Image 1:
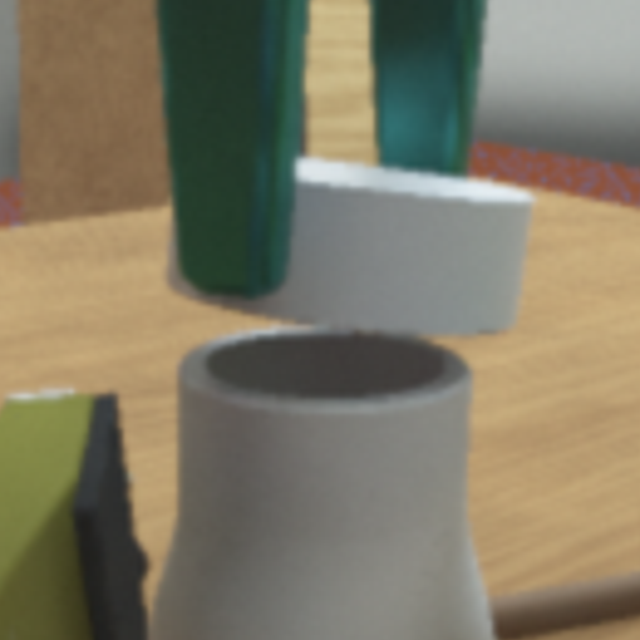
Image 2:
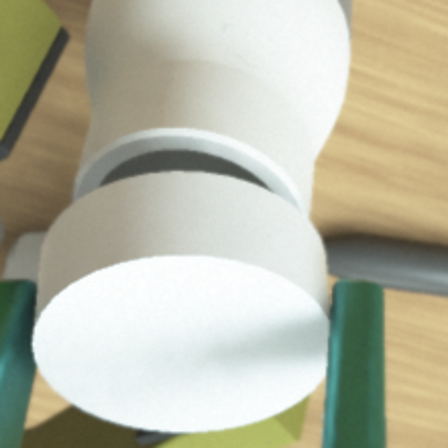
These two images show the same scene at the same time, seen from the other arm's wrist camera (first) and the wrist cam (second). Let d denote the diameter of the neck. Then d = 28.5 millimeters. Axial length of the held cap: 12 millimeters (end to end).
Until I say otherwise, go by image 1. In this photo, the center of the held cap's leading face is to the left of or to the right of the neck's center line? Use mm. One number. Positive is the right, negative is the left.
1.4
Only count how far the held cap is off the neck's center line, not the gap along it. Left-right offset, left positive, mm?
-1.4 mm
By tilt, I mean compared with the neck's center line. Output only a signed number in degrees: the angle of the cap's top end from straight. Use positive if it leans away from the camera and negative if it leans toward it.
5
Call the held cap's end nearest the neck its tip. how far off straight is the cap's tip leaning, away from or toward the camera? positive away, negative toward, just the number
-5°
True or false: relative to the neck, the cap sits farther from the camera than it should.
False
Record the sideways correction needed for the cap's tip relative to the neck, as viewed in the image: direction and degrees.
Right, 6°
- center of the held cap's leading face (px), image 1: (340, 300)
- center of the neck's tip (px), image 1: (324, 362)
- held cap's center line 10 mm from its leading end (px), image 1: (353, 195)
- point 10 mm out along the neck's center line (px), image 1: (326, 260)
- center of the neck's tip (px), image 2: (190, 223)
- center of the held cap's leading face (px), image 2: (185, 271)
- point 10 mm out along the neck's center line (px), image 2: (180, 286)
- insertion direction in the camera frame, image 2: [0.04, -0.81, 0.58]
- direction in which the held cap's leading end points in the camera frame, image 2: [-0.08, -0.83, 0.55]
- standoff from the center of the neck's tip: 6.3 mm
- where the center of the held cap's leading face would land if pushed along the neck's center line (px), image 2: (192, 233)
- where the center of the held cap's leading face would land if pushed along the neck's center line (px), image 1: (339, 364)
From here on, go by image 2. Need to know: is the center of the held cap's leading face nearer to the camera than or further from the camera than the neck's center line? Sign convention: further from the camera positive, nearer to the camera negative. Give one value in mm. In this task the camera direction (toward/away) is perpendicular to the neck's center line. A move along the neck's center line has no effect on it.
1.5
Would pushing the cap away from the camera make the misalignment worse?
Yes
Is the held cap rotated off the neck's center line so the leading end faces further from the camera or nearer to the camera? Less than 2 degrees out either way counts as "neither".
neither
